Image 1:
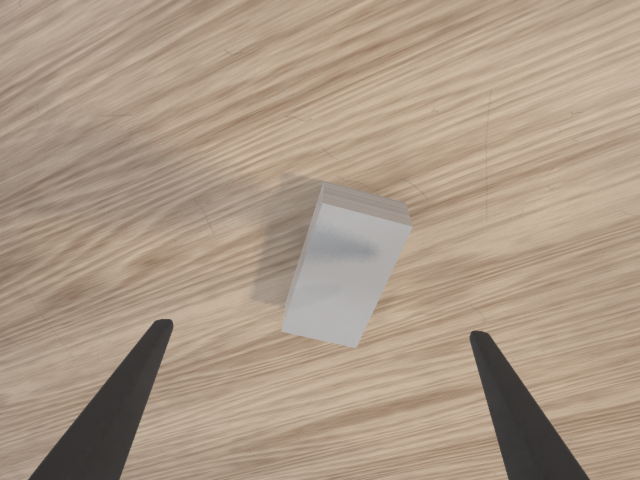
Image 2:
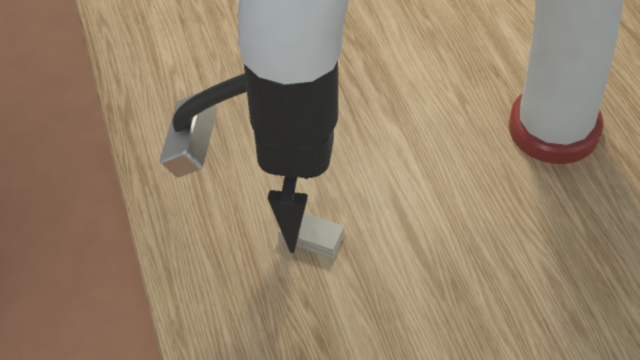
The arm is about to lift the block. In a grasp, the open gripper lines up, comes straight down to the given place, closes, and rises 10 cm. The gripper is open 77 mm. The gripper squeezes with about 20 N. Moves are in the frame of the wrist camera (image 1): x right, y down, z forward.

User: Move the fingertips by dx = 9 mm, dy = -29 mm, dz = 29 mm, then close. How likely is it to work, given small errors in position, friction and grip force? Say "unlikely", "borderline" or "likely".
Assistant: likely

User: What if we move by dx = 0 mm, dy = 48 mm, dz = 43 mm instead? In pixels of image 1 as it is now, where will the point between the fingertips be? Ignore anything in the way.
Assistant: (320, 440)

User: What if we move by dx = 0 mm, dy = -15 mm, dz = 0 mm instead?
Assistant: (321, 270)

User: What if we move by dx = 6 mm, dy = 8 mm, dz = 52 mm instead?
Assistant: (337, 321)

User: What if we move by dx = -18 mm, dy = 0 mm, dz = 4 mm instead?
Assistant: (253, 326)

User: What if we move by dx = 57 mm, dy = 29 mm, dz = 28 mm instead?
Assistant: (496, 400)

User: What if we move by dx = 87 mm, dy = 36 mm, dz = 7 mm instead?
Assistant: (637, 453)

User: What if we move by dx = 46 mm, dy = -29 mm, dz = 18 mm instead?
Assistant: (474, 220)
